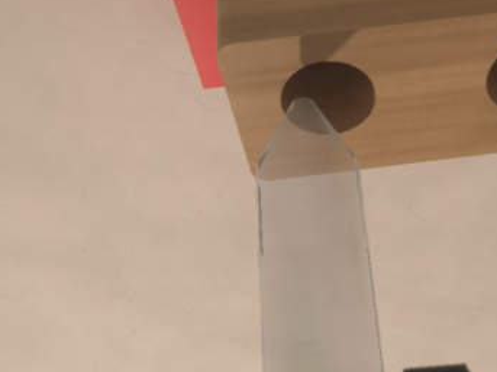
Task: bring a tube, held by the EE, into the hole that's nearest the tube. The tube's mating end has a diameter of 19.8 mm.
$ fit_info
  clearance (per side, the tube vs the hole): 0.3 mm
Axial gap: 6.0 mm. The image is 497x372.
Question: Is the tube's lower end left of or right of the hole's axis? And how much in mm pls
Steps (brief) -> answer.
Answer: Tip at (302, 106), hole at (328, 100)
Gap along the axis ≈ 6.0 mm
Pushed straight in, it lands at (301, 85)
Its miss has a component of 25.9 px left
Scale that way ≈ 4.78 px/mm
Offset = 25.9 / 4.78 = 5.4 mm
Answer: Left, 5.4 mm
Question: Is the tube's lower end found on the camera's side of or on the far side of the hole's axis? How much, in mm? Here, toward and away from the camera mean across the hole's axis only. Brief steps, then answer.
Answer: Tip at (302, 106), hole at (328, 100)
Gap along the axis ≈ 6.0 mm
Pushed straight in, it lands at (301, 85)
Its miss has a component of 16.5 px towards the camera
Scale that way ≈ 3.7 px/mm
Offset = 16.5 / 3.7 = 4.5 mm
Answer: Camera's side, 4.5 mm
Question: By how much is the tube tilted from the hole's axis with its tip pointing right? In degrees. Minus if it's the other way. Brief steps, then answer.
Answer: Tip at (302, 106)
50 mm back along its center line: (319, 317)
If it were straight, that would be at (321, 317)
The difference has a component of 2.3 px left
At about 5.89 px/mm, that's 2.3 / 5.89 = 0.4 mm
Its back end leans asin(0.4 / 50) = 0° that way
Answer: 0
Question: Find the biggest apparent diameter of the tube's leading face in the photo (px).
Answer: 24 px
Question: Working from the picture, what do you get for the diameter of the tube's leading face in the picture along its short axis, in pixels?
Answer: 18 px
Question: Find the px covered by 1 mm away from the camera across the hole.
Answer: 3.6
